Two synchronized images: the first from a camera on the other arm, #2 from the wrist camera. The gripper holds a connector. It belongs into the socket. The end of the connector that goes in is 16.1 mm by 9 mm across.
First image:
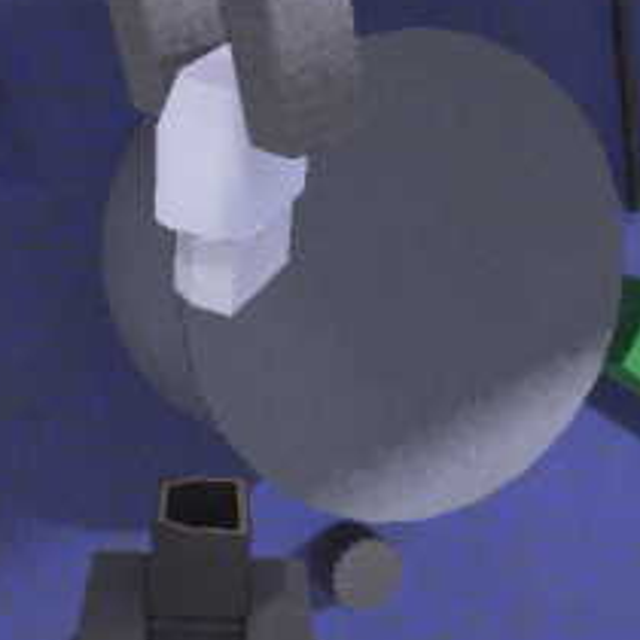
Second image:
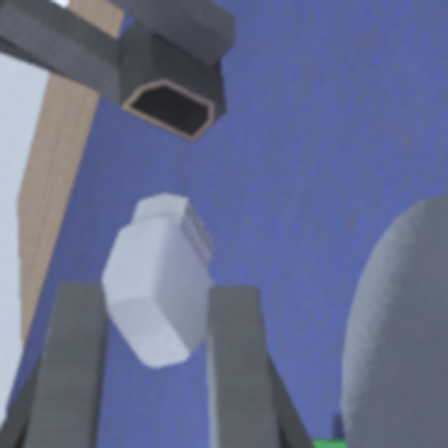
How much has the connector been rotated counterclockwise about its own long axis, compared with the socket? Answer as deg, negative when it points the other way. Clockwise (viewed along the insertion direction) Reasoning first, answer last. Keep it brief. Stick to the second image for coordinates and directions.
Across its leading end, its midline runs from [159, 231] to [201, 220]
Matched to the socket, that would run from [166, 238] to [194, 212]
So it's rolled about 26° clockwise
Answer: -26
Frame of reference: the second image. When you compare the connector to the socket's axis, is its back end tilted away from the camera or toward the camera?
toward
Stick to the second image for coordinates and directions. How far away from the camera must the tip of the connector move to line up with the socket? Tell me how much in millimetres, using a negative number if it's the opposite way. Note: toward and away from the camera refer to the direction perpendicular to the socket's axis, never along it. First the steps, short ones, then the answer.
The second image: leading end at [180, 226], socket at [173, 108]
The first image: leading end at [228, 280], socket at [202, 503]
Let g be the gap along the axis, d the offset away from the second image's camera, and s the offset to the right in the second image
s ≈ -0.1 mm
In the second image it looks 22.3 mm out along the axis: 0.69 g + 0.72 d = 22.3
In the first image it looks 1.7 mm across the axis (right is positive): 0.79 d - 0.62 s = 1.7
Solving: g = 30.2 mm, d = 2.1 mm
Answer: -2.1
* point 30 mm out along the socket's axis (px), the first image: [214, 282]
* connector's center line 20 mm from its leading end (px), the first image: [236, 130]
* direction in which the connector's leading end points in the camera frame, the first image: [-0.08, 0.82, 0.56]
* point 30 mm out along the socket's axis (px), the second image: [180, 218]
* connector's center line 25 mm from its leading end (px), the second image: [152, 319]
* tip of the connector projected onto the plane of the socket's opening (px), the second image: [173, 116]
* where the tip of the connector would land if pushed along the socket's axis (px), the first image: [216, 500]
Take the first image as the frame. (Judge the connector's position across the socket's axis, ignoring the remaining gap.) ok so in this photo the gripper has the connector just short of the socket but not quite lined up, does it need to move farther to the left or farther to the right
farther to the left
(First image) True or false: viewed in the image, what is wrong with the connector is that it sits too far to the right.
True
